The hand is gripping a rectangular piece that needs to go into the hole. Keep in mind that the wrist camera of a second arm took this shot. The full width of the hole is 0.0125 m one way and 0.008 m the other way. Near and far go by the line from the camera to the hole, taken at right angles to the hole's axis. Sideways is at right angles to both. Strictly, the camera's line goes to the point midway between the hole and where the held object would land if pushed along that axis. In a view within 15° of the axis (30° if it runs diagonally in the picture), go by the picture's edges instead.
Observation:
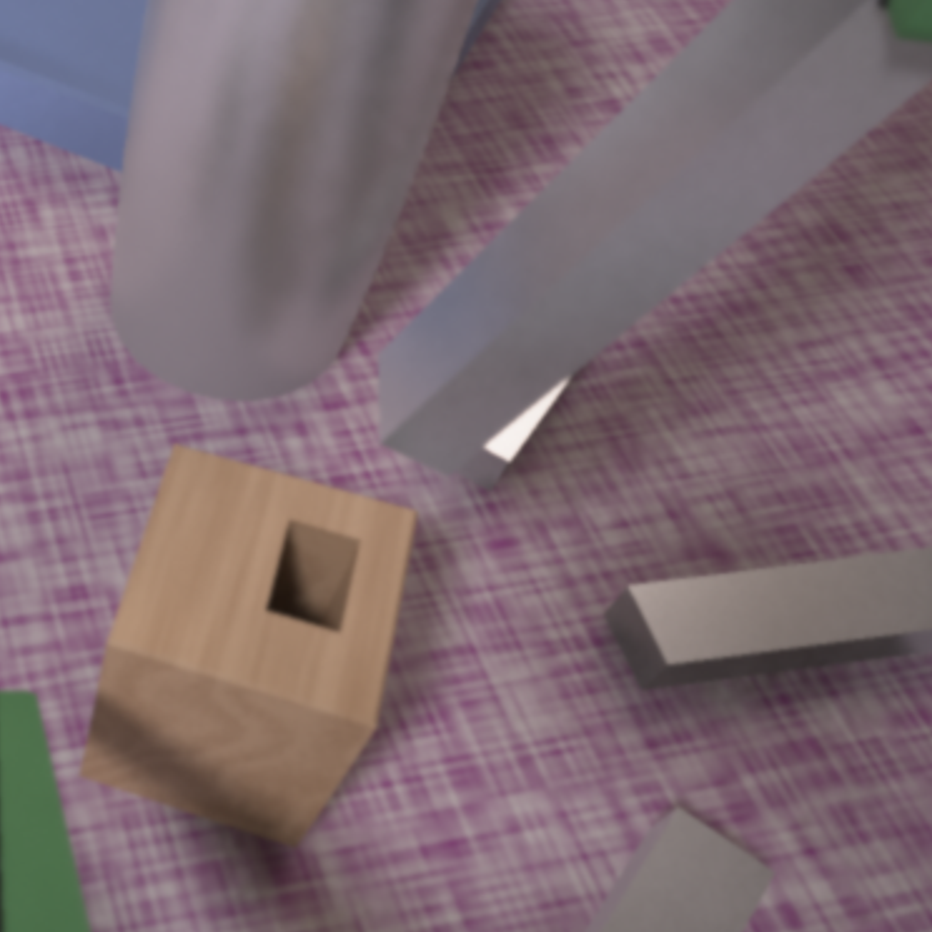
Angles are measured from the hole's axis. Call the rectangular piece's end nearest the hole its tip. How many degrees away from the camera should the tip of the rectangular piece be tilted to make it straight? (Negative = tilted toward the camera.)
11°
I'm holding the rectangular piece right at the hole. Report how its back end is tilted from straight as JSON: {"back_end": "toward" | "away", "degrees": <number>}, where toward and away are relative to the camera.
{"back_end": "away", "degrees": 11}
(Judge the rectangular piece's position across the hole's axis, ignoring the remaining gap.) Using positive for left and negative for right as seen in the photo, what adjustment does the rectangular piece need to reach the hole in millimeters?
+2.0 mm
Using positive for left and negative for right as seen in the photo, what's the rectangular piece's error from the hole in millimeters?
-2.0 mm
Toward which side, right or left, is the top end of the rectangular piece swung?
right
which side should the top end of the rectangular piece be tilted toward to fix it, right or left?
left
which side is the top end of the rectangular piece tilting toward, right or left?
right
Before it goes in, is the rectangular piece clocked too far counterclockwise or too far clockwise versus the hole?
counterclockwise
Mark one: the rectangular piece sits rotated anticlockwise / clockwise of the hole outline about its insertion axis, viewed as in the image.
anticlockwise
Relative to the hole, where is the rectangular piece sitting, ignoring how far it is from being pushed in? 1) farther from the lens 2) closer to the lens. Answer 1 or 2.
1
